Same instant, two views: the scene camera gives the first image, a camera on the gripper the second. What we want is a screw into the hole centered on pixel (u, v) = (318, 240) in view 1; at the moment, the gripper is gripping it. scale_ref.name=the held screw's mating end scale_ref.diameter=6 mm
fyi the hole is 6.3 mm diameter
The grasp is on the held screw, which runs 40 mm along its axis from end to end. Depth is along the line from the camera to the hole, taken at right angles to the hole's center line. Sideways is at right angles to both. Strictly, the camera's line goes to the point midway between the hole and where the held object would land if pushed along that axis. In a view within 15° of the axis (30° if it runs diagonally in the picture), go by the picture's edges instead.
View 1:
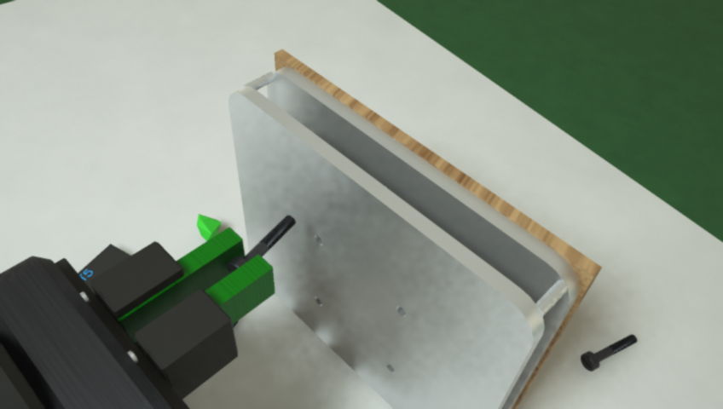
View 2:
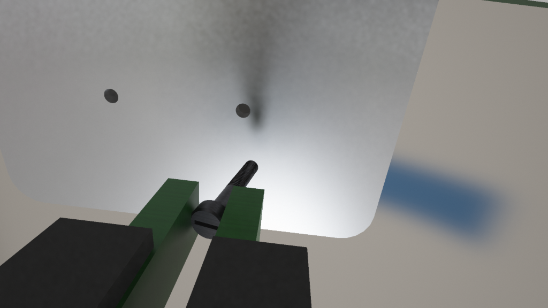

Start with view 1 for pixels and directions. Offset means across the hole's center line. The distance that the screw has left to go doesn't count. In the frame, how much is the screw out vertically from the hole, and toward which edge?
16.1 mm, toward the top edge

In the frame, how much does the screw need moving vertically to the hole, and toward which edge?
16.1 mm, toward the bottom edge

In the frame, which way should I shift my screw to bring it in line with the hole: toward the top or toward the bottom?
bottom

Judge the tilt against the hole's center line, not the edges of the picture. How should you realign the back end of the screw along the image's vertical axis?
Tilt it up

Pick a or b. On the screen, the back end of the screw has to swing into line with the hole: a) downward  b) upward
b

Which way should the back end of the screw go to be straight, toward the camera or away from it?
Away from the camera, by 9°.

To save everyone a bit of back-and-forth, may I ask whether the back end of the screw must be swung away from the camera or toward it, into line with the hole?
Away

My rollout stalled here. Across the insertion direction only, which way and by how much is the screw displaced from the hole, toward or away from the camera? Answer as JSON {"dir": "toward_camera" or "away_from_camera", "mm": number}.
{"dir": "toward_camera", "mm": 13.5}

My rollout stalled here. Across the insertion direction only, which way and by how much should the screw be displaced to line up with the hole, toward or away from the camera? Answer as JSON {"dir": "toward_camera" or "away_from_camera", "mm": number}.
{"dir": "away_from_camera", "mm": 13.5}

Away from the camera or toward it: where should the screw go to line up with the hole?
Away from it
